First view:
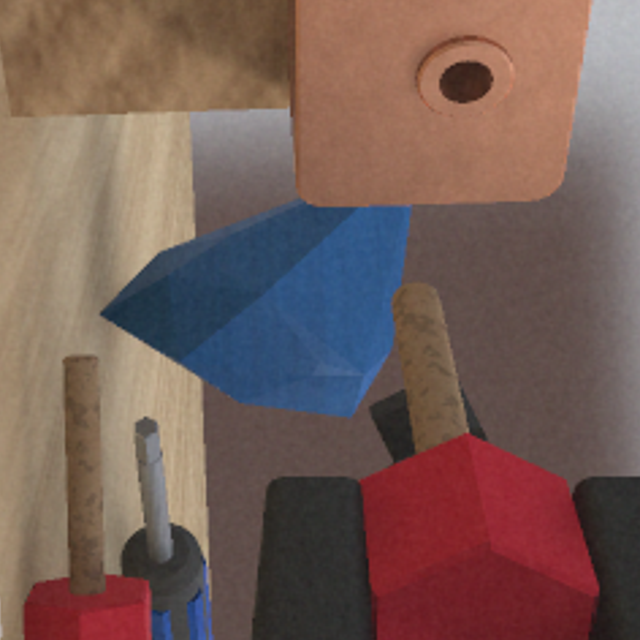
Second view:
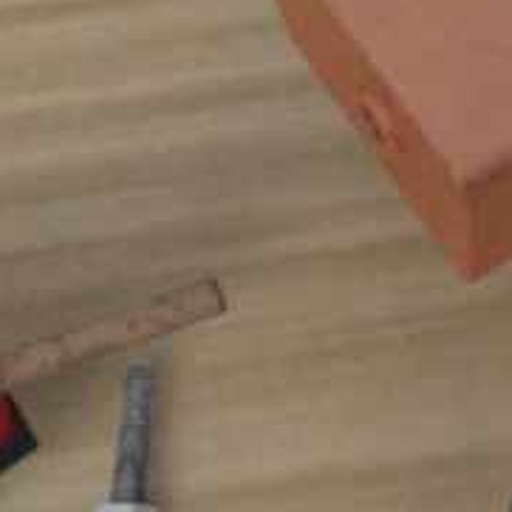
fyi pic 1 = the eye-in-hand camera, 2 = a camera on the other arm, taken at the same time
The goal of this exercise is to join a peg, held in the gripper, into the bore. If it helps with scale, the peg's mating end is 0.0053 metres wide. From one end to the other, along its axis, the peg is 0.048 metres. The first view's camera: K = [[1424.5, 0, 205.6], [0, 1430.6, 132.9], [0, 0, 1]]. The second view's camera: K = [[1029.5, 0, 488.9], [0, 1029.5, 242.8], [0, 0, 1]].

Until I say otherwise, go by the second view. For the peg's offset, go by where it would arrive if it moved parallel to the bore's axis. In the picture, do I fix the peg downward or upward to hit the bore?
Fix it upward in the picture.
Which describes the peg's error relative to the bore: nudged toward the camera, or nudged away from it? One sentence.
It's nudged away from the camera.
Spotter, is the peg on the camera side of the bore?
No
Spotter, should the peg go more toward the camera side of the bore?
Yes
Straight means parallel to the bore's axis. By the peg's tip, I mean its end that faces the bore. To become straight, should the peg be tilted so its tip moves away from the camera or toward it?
It should be tilted so its tip moves away from the camera.
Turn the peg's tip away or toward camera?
away
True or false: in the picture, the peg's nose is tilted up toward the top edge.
False
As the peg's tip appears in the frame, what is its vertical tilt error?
Tip tilted down
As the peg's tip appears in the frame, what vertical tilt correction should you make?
Tip tilted up
